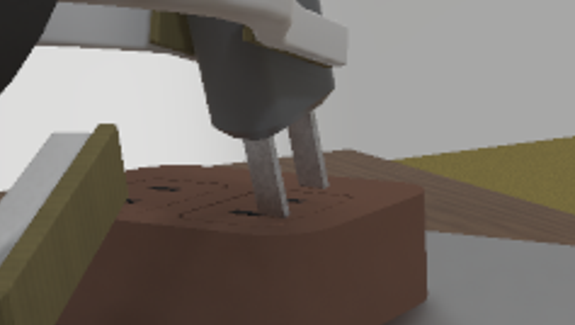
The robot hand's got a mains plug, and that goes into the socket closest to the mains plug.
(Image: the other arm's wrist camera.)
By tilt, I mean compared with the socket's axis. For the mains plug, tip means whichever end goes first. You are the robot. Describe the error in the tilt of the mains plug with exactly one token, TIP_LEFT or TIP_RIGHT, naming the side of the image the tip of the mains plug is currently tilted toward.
TIP_RIGHT

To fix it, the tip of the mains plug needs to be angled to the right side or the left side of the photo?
It needs to be angled to the left side.

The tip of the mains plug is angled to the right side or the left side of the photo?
It is angled to the right side.

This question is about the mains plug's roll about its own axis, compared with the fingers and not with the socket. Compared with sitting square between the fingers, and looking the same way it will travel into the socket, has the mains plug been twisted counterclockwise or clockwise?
clockwise

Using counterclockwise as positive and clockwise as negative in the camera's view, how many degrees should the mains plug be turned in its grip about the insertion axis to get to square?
+8°

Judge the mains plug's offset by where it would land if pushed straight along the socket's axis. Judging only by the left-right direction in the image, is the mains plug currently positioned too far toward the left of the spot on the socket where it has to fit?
No

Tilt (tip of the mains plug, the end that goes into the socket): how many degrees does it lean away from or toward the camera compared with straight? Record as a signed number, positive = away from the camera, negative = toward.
13°

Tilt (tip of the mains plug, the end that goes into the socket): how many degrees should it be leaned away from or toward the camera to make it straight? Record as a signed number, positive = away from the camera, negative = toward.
-13°

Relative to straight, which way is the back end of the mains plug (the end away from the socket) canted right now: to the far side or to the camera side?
Camera side
